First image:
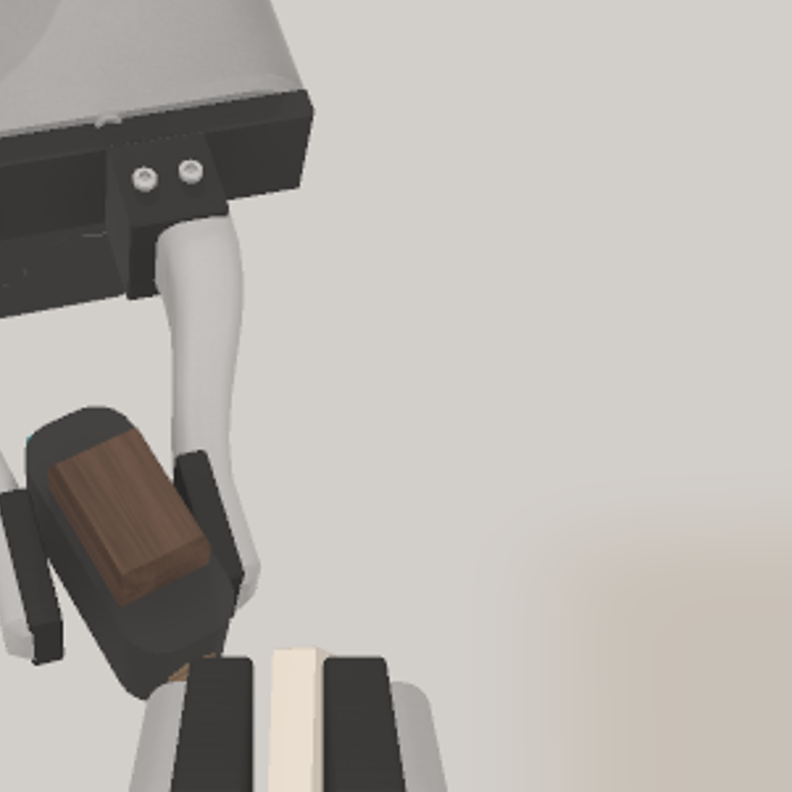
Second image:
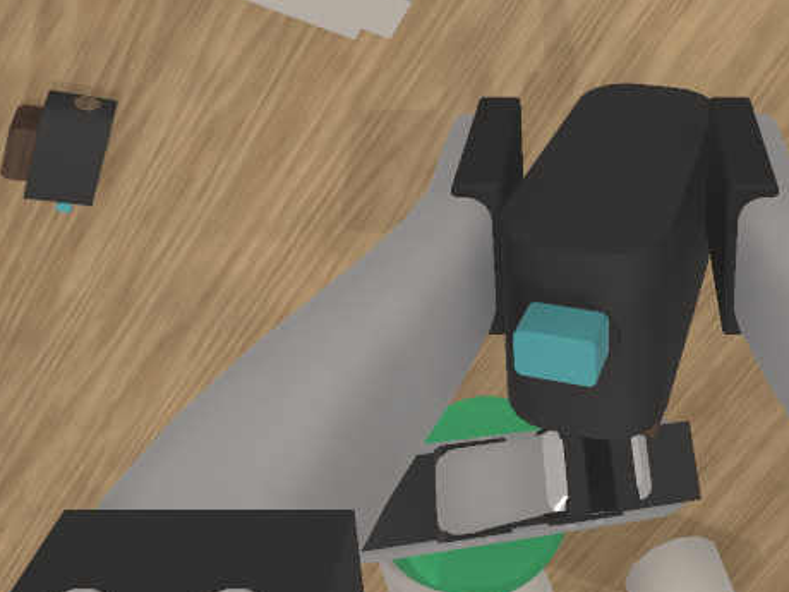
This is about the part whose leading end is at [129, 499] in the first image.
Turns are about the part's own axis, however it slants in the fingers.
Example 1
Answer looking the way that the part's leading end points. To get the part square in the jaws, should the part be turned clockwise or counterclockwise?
Counterclockwise
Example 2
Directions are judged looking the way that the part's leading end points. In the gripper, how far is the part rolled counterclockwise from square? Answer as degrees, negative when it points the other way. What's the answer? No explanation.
-14
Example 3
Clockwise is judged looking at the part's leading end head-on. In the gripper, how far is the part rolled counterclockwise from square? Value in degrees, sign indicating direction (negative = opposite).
14
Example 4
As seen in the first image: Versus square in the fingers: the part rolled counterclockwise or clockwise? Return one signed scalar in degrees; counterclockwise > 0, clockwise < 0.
14
